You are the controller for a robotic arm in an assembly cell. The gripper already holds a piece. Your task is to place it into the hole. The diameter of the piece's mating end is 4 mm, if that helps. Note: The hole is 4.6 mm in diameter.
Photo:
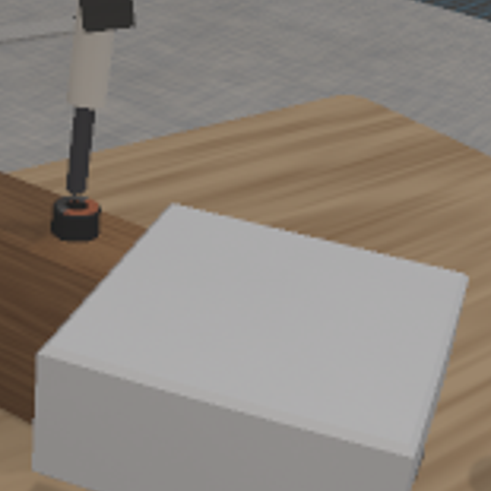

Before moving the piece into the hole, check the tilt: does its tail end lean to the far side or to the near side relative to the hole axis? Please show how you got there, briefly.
If it were straight, the piece would be seen about 64° from end-on
It's seen about 69° from end-on
Its tail end leans 69 - 64 = 5° to the far side, so its tip points to the near side
So: Far side
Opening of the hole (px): [76, 205]
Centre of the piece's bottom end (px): [75, 192]
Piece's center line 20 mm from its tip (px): [87, 92]
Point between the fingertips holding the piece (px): [107, 6]
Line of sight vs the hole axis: 64°
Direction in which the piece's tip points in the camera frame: [-0.12, 0.94, 0.32]
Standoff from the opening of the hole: 2.1 mm
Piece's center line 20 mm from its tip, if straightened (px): [82, 95]
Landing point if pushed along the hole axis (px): [74, 202]
